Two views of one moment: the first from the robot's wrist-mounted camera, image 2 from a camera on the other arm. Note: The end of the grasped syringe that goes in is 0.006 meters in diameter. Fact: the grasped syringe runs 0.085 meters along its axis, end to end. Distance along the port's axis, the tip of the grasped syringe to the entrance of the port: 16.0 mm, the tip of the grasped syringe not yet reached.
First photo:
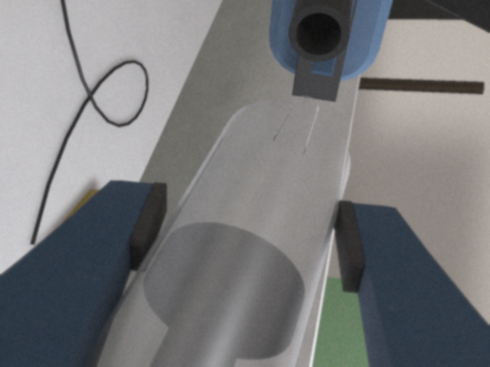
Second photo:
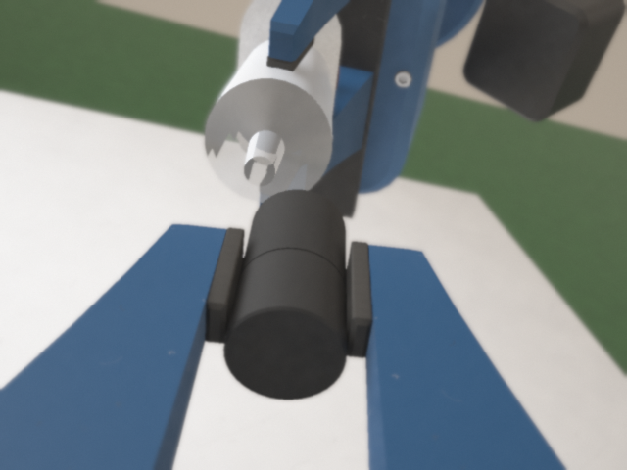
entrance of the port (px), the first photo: (318, 34)
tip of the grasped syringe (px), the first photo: (306, 106)
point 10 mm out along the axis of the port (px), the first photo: (314, 59)
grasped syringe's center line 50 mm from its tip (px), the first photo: (209, 328)
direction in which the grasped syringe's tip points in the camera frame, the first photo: [0.32, -0.64, 0.70]
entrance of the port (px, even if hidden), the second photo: (298, 231)
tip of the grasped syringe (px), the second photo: (259, 171)
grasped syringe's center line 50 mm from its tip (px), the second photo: (281, 99)
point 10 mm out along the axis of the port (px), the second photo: (302, 195)
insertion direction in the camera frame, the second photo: [-0.04, 0.52, -0.85]
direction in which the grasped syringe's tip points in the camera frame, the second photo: [-0.02, 0.40, -0.92]
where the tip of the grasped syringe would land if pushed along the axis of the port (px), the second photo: (246, 225)
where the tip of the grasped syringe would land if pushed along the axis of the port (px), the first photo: (313, 64)

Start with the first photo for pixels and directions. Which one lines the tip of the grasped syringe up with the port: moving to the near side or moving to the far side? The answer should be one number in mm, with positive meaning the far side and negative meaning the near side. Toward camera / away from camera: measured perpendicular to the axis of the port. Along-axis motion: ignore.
-6.8

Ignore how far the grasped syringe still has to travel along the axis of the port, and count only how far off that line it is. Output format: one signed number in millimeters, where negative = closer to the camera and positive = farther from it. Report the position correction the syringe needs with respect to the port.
-6.8

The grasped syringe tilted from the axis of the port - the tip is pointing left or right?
right

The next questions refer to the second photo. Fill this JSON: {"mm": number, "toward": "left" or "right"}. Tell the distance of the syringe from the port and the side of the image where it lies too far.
{"mm": 6.8, "toward": "left"}

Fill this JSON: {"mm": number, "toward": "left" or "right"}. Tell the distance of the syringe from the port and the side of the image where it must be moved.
{"mm": 6.8, "toward": "right"}
